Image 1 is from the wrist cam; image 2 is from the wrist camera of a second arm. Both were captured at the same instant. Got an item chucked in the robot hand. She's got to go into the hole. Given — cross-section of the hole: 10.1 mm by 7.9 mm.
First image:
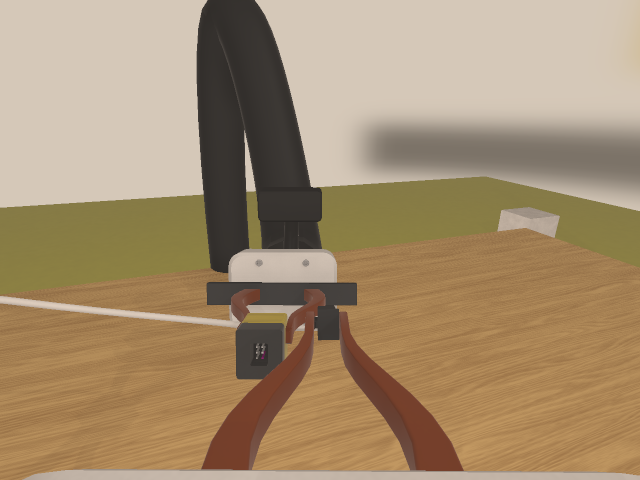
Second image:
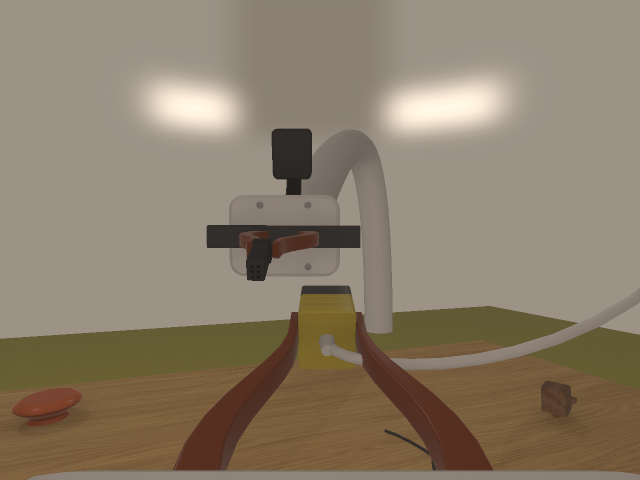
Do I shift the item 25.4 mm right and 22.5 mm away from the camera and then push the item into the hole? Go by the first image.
No. That move goes the wrong way. Tilt the item's back end 9° away from the camera, pivoting on its tip. Shift the item 25.4 mm left and 22.5 mm away from the camera. Then guide it straight in.
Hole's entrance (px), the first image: (259, 354)
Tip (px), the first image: (326, 317)
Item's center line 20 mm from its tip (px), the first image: (328, 324)
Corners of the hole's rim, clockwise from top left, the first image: (249, 343), (268, 343), (268, 366), (250, 366)
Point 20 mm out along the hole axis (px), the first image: (250, 376)
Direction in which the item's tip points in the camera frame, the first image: [-0.02, 0.08, 1.00]
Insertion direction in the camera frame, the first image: [-0.01, -0.08, 1.00]
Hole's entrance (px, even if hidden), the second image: (325, 310)
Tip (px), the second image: (255, 270)
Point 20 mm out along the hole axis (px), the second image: (325, 292)
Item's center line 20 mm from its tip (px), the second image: (262, 250)
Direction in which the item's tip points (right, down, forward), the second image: [0.01, 0.40, -0.92]
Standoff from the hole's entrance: 0.9 mm
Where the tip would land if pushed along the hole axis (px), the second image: (254, 271)
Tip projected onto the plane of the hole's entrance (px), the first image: (326, 316)

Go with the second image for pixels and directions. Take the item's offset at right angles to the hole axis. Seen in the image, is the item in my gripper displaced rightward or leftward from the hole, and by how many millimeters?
Leftward, 32.2 mm

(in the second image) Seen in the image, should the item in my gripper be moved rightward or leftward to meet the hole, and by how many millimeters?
Rightward, 32.2 mm
